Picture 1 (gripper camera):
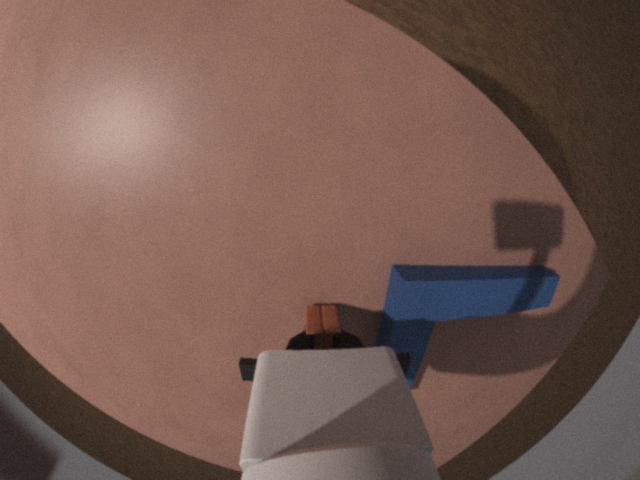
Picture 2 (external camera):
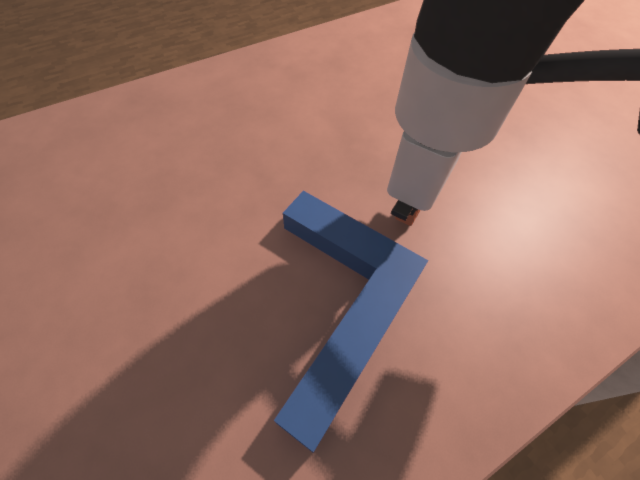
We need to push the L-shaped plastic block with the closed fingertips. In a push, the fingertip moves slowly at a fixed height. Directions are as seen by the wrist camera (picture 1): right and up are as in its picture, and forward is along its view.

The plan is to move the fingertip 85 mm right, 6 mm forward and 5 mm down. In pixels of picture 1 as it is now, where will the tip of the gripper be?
(437, 313)

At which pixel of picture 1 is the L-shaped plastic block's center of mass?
(455, 317)

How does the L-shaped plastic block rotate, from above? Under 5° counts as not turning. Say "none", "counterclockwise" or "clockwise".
none

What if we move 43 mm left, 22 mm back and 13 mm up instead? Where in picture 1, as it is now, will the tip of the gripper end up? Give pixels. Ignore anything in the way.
(246, 302)
